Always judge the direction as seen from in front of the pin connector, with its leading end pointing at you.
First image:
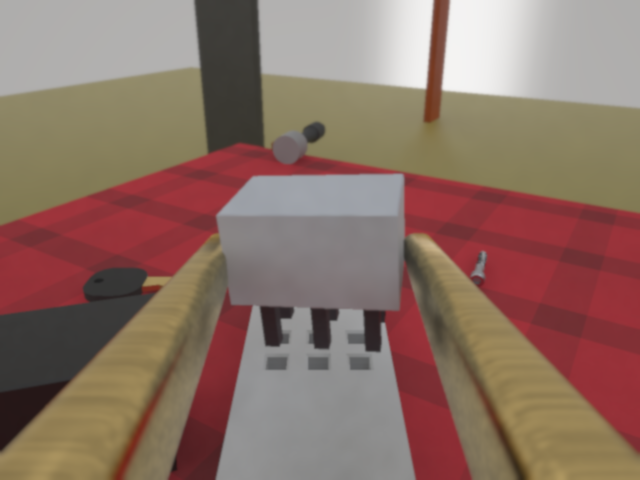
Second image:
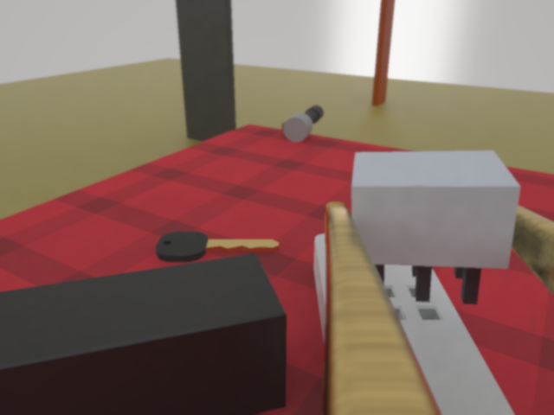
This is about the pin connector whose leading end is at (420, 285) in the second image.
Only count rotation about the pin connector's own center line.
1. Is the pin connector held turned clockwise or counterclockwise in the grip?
Counterclockwise
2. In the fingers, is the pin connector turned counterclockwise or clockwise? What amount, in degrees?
Counterclockwise, 10.7 deg
